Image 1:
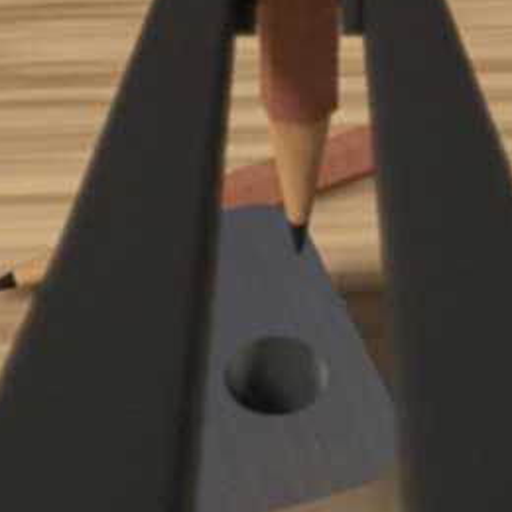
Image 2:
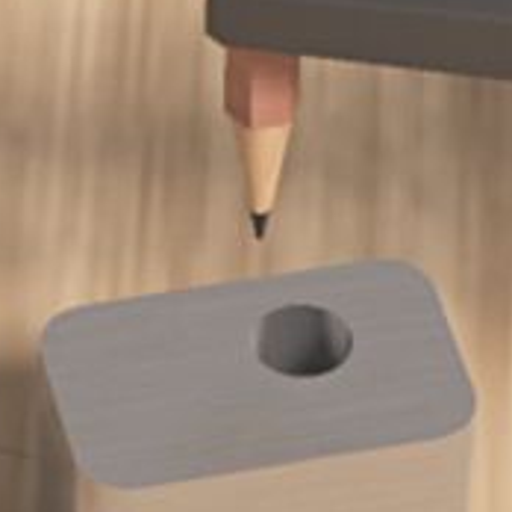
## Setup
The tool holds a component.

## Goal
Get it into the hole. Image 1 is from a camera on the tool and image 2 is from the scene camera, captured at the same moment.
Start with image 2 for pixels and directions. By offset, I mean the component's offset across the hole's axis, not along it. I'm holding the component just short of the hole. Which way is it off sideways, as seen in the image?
Left.

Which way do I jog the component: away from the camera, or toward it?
toward
